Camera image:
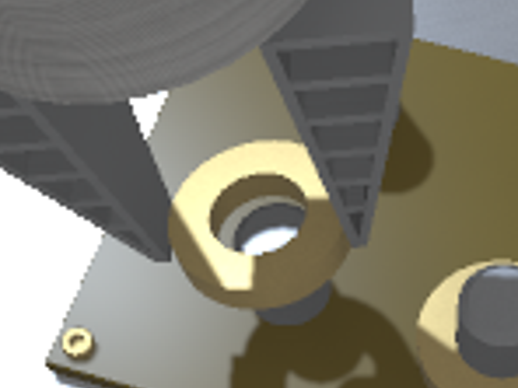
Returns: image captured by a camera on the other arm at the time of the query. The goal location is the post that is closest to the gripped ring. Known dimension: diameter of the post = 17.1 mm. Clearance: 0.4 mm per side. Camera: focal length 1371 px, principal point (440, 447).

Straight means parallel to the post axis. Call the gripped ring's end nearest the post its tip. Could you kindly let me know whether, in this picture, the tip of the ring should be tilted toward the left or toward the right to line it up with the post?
The tip should be tilted toward the left.
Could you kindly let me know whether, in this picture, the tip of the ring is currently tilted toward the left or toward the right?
The tip is tilted toward the right.
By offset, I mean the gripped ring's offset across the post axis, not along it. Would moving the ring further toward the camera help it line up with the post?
No
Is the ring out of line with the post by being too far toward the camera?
Yes
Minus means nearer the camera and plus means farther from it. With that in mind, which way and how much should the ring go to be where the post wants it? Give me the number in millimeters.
+1.9 mm
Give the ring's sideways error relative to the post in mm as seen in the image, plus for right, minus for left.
-1.7 mm
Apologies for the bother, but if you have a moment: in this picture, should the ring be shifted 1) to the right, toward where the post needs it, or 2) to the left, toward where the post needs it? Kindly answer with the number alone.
1
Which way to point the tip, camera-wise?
Away from the camera.
